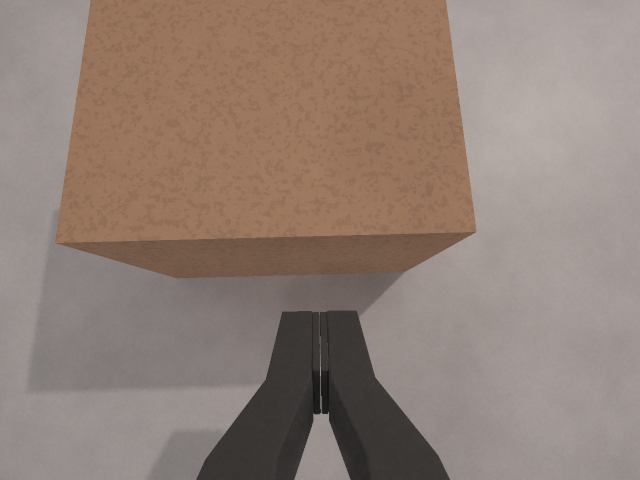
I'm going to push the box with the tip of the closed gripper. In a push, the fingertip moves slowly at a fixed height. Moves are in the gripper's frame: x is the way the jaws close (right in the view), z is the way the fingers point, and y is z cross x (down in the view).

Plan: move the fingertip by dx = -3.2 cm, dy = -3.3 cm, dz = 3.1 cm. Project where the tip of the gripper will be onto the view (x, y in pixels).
(224, 198)

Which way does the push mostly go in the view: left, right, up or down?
up

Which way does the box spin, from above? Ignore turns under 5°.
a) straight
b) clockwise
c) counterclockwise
b
